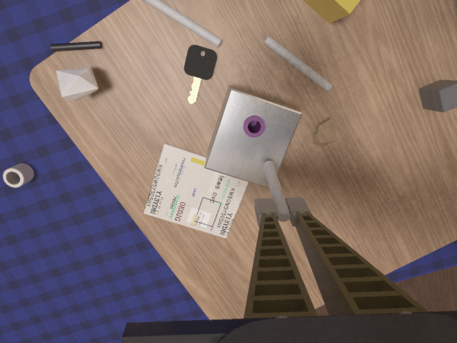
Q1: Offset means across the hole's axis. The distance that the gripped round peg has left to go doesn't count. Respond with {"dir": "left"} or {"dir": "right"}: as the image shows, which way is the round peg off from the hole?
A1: {"dir": "right"}
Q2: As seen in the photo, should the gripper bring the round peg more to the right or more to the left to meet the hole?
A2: It should bring it more to the left.
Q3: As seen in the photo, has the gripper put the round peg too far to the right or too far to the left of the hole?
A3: It has put it too far to the right.
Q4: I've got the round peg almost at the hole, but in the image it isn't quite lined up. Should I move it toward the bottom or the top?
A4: top
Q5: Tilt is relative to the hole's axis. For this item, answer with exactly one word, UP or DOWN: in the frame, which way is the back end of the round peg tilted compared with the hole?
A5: DOWN
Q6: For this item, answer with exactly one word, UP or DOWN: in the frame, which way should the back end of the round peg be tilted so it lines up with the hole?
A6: UP
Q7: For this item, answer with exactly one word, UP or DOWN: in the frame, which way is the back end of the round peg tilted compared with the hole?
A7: DOWN
